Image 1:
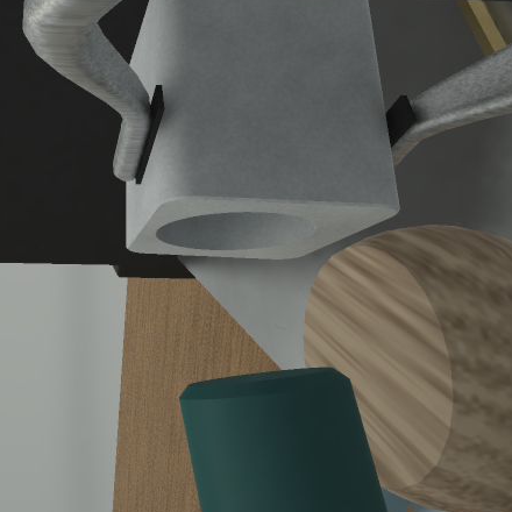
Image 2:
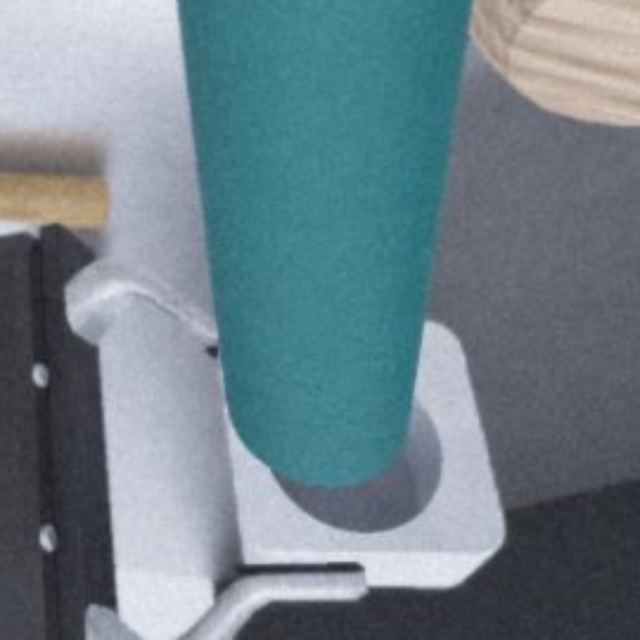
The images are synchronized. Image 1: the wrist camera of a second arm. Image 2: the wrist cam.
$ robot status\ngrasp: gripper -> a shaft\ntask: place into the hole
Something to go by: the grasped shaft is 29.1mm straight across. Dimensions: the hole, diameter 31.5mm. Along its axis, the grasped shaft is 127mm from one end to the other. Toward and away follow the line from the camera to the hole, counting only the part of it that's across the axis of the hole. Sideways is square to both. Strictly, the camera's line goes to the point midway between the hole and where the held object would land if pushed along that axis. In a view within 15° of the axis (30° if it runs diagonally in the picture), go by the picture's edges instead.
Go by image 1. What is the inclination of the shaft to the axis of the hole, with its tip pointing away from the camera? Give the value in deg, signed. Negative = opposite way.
-4

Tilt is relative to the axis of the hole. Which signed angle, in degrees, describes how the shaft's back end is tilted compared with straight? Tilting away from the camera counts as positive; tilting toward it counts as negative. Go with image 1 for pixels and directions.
+4°

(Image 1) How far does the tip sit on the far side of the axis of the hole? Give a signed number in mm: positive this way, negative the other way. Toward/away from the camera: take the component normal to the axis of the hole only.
-6.5

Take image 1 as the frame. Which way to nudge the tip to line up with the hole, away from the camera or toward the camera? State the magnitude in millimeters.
Away, 6.5 mm

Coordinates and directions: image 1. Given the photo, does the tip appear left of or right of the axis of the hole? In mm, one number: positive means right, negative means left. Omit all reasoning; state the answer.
+2.9

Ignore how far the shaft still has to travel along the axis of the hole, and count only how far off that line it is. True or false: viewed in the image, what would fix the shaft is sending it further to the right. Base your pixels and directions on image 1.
False
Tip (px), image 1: (257, 376)
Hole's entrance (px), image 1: (232, 233)
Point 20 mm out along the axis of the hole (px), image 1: (238, 331)
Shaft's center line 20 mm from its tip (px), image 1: (286, 497)
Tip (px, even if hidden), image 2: (314, 406)
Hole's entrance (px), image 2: (350, 444)
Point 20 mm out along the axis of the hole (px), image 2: (356, 420)
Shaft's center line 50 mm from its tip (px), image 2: (315, 257)
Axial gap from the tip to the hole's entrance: 28.6 mm
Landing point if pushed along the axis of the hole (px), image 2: (309, 443)
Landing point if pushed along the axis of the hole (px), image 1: (247, 224)
